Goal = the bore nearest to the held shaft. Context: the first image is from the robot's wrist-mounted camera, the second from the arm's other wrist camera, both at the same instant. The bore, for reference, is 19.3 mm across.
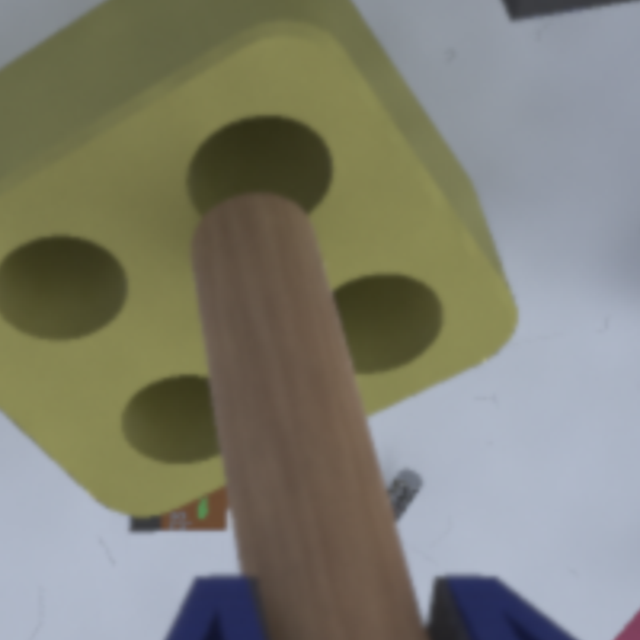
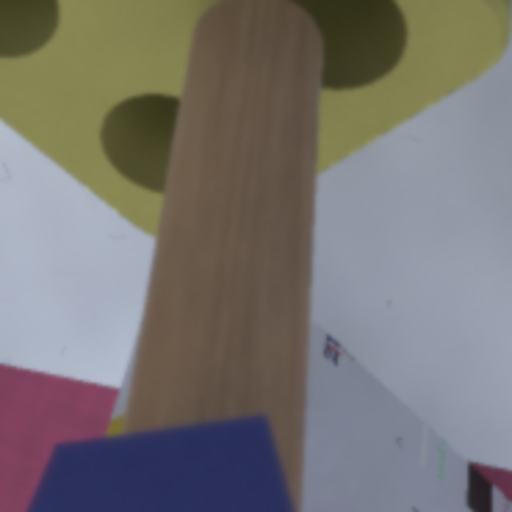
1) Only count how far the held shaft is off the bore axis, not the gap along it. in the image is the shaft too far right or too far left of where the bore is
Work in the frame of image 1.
too far left
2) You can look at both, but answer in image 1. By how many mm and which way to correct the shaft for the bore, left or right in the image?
2.6 mm right
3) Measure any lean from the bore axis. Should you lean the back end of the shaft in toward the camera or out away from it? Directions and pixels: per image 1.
away
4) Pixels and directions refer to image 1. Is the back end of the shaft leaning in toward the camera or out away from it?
toward
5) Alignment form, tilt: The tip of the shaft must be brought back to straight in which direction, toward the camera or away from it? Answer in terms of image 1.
The tip must be brought back 6° toward the camera.
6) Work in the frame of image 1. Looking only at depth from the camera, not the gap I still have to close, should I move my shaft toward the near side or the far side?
Toward the near side.
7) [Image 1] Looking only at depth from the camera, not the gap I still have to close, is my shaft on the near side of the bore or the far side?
It's on the far side.
